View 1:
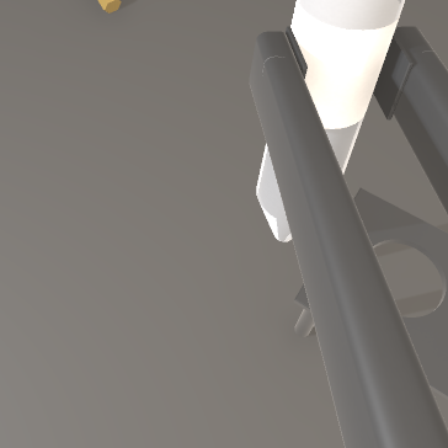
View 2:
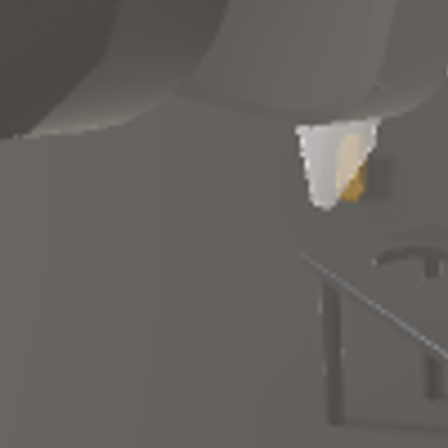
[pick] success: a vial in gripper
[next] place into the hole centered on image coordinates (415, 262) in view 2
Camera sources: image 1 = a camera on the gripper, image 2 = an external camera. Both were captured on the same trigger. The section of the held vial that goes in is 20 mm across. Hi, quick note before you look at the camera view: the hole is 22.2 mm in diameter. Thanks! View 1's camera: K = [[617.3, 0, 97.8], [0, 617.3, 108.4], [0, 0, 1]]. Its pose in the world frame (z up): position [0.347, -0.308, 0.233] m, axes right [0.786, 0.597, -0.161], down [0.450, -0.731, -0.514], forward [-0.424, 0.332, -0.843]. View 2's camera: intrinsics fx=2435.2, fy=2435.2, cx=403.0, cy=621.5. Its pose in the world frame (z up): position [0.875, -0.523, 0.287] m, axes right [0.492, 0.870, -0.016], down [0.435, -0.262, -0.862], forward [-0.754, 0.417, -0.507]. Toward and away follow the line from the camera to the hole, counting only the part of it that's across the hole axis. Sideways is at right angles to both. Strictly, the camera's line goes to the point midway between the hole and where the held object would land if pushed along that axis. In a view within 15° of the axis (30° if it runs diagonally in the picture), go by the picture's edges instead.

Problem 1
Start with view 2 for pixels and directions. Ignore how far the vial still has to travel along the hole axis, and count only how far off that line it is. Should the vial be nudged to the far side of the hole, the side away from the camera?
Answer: No
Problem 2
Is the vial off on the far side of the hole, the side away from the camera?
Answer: Yes
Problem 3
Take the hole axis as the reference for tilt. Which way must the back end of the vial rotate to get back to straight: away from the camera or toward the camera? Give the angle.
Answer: Toward the camera, 12°
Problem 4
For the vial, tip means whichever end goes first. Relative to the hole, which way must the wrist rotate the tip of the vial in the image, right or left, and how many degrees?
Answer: Right, 13 degrees
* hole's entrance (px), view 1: (403, 277)
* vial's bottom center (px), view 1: (282, 234)
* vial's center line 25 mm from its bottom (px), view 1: (298, 178)
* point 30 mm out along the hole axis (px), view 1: (434, 241)
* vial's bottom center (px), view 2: (322, 206)
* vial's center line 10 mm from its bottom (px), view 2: (329, 168)
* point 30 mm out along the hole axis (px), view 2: (414, 151)
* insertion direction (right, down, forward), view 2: [0.02, 0.86, 0.51]
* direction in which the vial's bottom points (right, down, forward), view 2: [-0.21, 0.93, 0.31]
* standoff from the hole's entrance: 7 mm
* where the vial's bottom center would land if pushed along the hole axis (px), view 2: (323, 230)
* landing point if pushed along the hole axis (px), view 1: (280, 242)
